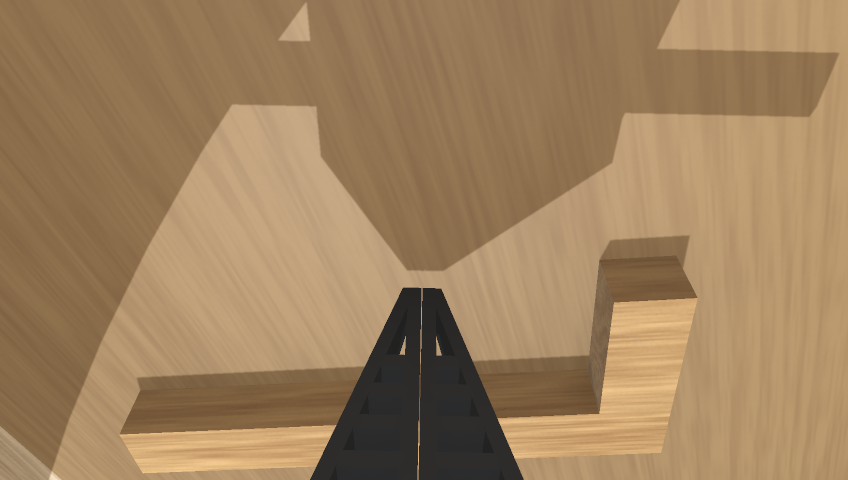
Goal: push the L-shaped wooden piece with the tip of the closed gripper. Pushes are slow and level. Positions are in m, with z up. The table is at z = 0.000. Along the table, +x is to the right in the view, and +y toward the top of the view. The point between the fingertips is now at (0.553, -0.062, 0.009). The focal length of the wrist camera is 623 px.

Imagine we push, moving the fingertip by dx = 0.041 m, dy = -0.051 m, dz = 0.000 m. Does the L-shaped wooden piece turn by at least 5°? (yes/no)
yes

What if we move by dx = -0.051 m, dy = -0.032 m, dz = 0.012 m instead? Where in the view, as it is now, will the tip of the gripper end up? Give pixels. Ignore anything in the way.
(210, 428)
